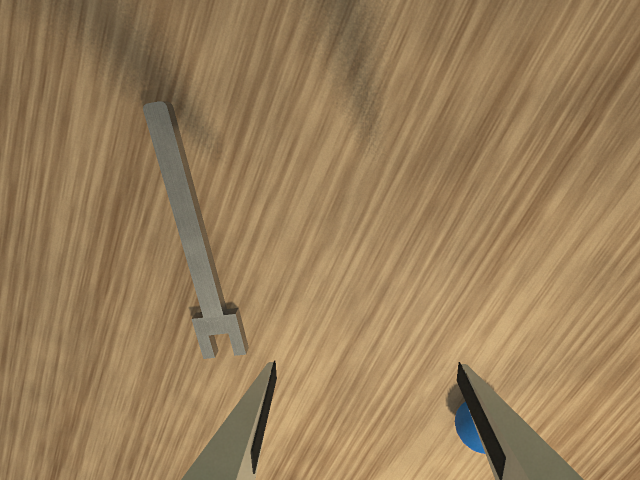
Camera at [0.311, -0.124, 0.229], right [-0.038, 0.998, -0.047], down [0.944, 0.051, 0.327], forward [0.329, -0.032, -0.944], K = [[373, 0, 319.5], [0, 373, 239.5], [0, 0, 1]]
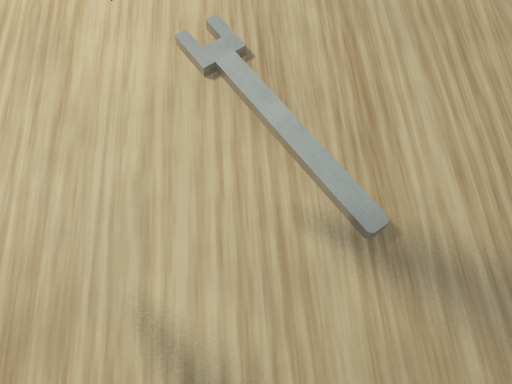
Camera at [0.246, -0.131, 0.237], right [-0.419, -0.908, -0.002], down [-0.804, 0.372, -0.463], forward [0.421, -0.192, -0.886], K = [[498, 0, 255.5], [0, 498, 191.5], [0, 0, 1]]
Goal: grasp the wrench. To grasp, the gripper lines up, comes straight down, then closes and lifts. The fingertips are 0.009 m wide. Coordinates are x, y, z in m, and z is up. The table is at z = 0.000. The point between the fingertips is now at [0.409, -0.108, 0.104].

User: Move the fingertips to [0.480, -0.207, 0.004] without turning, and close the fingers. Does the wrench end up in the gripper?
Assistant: Yes.

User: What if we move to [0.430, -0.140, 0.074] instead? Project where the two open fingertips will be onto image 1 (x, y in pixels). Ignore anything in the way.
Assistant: [221, 362] and [366, 363]

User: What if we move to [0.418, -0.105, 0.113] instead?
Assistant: [278, 404] and [467, 407]
